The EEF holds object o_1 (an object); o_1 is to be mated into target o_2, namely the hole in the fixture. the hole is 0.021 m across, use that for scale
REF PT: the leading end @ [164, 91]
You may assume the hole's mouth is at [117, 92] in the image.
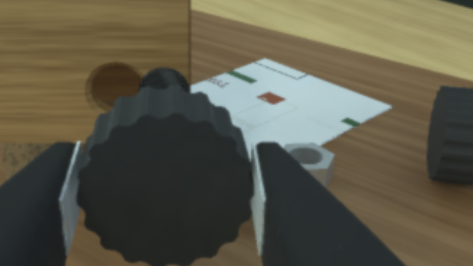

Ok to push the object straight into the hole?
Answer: No. Swing the object's rear end 4 deg farther from the camera, pivoting on its leading end. Move the object 17.2 mm left and 4.9 mm farther from the camera. Then push it straight in.
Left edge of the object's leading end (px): [140, 87]
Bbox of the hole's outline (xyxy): [90, 67, 144, 116]
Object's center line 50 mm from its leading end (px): [165, 151]
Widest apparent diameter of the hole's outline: 55 px
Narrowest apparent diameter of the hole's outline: 49 px
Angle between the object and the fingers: 4 deg
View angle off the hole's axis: 26 deg
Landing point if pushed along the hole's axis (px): [164, 88]
